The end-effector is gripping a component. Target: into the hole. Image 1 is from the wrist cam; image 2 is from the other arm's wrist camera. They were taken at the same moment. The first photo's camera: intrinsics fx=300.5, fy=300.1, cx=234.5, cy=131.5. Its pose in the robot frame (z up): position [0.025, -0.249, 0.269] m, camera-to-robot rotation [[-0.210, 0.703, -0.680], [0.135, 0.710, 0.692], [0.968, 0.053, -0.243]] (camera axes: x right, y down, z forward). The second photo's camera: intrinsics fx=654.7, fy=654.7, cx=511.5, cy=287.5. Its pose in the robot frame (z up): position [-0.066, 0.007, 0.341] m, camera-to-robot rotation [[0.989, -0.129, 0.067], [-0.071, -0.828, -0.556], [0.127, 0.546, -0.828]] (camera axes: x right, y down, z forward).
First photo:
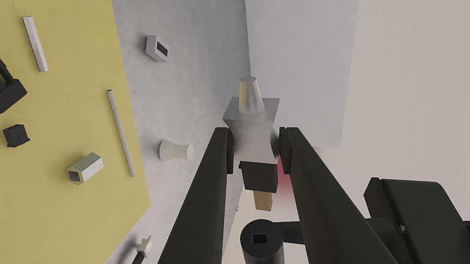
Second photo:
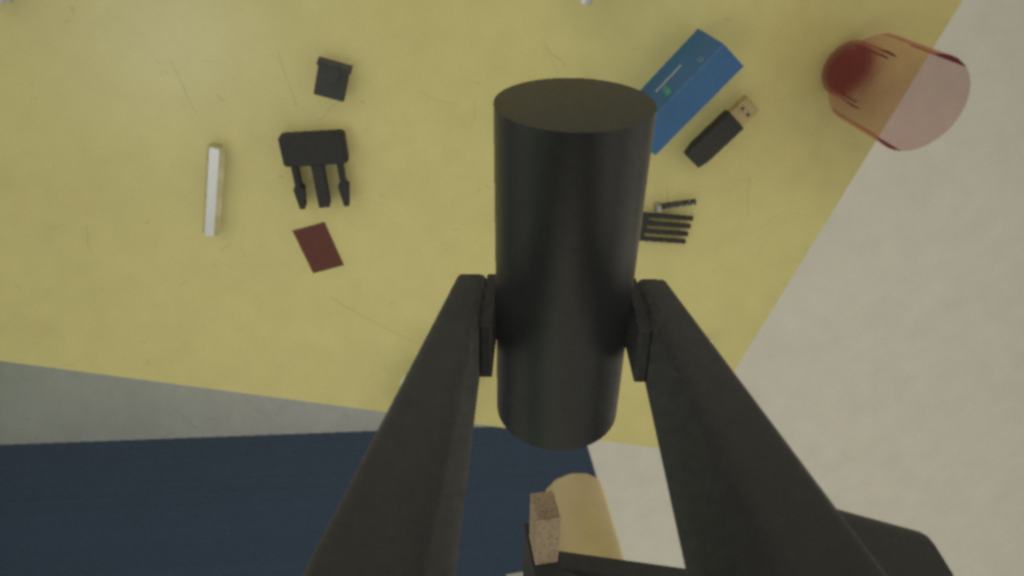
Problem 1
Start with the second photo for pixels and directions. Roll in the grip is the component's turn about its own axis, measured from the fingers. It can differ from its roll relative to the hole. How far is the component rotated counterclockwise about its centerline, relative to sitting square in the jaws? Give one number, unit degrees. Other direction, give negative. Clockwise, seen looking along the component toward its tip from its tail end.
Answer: -14
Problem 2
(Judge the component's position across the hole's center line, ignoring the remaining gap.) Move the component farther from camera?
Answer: Yes
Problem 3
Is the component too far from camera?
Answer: No
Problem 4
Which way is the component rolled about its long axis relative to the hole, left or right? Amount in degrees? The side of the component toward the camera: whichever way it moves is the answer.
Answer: right, 14°
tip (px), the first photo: (264, 206)
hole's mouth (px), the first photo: (259, 238)
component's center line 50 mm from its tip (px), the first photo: (254, 132)
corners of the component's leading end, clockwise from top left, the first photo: (257, 201), (272, 203), (270, 211), (255, 209)
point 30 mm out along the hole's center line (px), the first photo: (254, 206)
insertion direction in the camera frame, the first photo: [0.14, 0.76, 0.64]
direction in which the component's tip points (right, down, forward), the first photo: [0.14, 0.76, 0.64]
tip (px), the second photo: (545, 505)
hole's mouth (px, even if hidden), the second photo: (558, 401)
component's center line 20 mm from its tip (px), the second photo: (542, 558)
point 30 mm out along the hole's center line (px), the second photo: (552, 496)
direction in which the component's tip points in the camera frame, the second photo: [0.00, -0.82, -0.57]
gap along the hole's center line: 27.2 mm
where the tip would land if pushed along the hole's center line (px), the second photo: (549, 418)
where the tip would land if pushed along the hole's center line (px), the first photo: (268, 235)
